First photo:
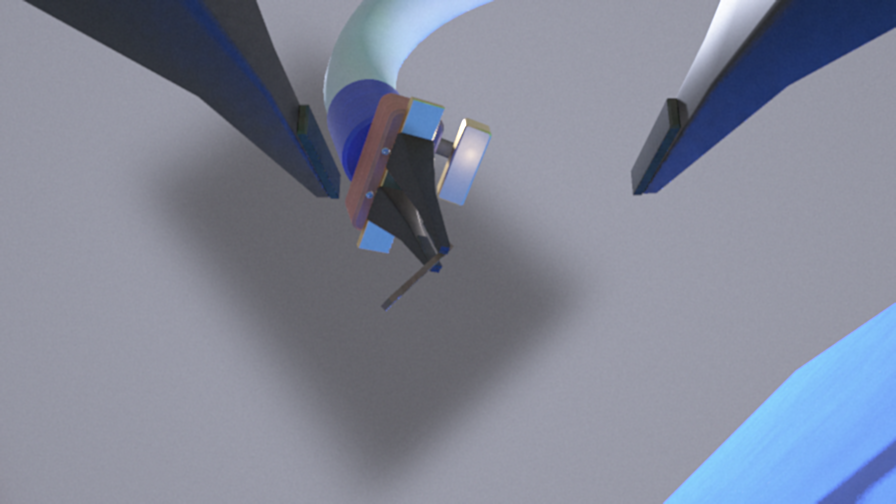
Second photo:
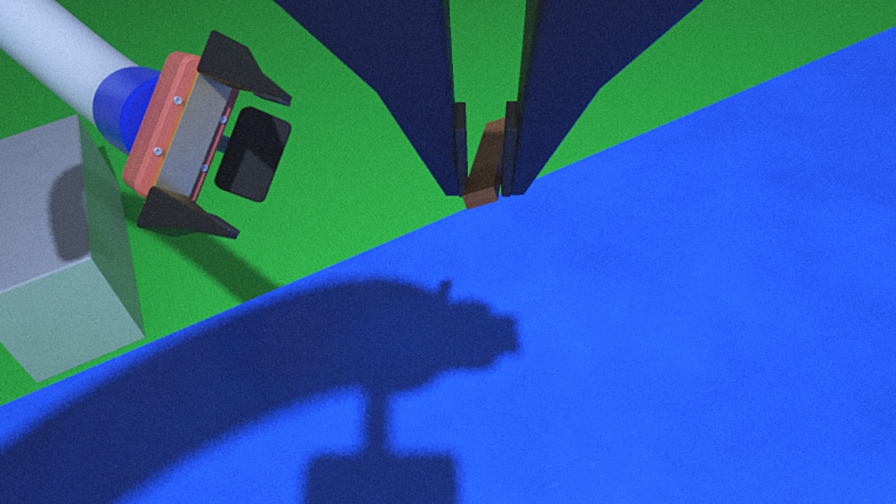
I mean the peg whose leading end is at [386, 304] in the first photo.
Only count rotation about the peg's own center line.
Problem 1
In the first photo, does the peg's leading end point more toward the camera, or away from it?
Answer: toward

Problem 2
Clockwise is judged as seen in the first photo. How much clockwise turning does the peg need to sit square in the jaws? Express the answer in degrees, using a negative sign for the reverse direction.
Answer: -17.8

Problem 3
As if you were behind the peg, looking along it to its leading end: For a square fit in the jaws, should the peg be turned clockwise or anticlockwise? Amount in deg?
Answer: 17.8° clockwise

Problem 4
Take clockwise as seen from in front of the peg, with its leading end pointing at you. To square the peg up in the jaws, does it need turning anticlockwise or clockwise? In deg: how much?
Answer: 17.8° anticlockwise

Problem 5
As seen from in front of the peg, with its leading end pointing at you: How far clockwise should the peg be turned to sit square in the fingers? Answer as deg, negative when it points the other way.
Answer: -17.8
